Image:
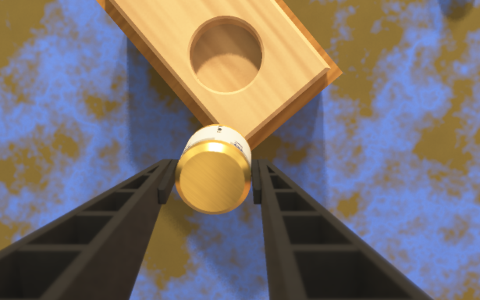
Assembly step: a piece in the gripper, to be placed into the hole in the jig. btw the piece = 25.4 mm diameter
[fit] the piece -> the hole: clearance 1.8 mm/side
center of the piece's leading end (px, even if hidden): [218, 154]
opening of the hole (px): [225, 55]
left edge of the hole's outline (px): [189, 55]
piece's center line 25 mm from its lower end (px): [213, 177]
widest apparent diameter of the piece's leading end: 55 px
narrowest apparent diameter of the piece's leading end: 52 px
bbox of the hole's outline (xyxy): [189, 17, 262, 92]
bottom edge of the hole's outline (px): [225, 92]
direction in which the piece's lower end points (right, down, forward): [0.03, -0.34, 0.94]
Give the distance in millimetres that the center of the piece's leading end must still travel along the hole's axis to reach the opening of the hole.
Unclear when looking along the axis: probably 0 to 21 mm. A look from the side would help.
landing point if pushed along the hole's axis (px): [220, 153]
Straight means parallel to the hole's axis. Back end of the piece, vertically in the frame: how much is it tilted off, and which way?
14.9°, down
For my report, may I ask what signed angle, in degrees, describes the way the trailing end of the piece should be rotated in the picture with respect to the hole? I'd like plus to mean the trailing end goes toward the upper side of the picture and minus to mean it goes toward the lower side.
+14.9°
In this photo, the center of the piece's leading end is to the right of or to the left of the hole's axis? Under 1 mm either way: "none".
left
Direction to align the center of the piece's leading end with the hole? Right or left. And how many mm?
right, 2.4 mm
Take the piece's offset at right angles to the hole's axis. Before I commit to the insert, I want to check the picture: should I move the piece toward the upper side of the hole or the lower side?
Move it toward the upper side in the picture.
